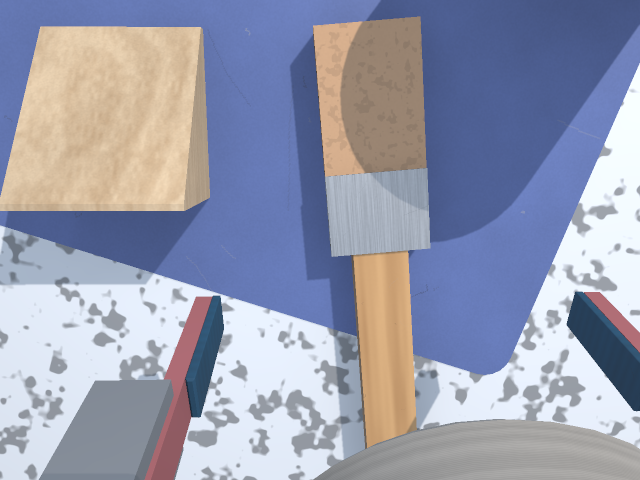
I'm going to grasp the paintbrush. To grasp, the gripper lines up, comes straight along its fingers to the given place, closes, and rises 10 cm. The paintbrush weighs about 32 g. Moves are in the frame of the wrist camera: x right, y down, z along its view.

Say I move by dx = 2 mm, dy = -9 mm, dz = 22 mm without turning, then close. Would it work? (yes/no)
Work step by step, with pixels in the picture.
Open fingertips: (242, 272) and (537, 269)
Their height above the table: 23 mm
Way in: clear.
Between the pads: nothing. They close 10 mm short of it.
Answer: no

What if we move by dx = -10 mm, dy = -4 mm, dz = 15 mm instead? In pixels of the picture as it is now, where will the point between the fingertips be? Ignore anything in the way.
(356, 289)

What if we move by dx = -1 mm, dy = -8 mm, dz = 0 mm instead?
(391, 279)

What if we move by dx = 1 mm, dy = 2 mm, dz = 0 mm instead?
(399, 317)

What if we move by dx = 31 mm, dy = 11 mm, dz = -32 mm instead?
(582, 389)
